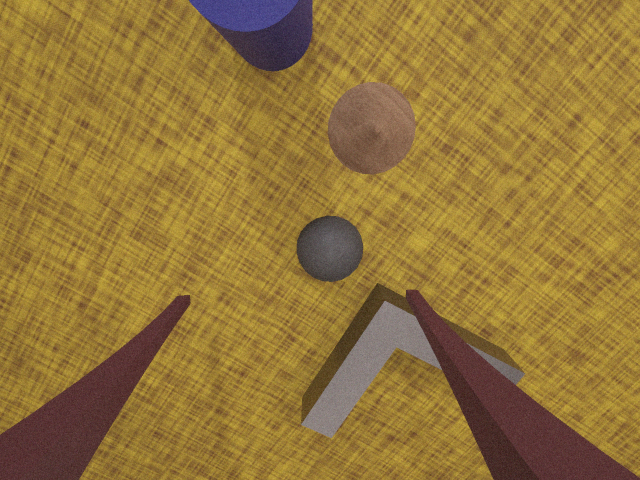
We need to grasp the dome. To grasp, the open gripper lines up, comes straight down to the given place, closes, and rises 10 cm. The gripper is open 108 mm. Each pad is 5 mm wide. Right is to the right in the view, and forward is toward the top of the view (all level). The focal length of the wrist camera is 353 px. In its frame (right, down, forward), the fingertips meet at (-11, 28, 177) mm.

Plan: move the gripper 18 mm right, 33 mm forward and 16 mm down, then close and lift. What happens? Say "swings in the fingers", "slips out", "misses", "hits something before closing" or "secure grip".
misses

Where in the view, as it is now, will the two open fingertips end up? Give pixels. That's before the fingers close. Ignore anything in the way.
(229, 226) and (437, 221)

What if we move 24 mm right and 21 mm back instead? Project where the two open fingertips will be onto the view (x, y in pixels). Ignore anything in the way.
(240, 335) and (448, 330)

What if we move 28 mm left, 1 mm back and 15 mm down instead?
(147, 287) and (347, 282)

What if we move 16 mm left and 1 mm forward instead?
(157, 296) and (373, 290)

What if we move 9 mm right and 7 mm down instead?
(211, 292) and (418, 287)

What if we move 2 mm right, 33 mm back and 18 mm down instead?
(210, 337) and (397, 332)

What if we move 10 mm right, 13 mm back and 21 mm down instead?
(222, 303) and (412, 298)

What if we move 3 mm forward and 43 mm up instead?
(151, 341) and (434, 334)

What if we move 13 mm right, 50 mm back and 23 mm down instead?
(233, 356) and (411, 351)
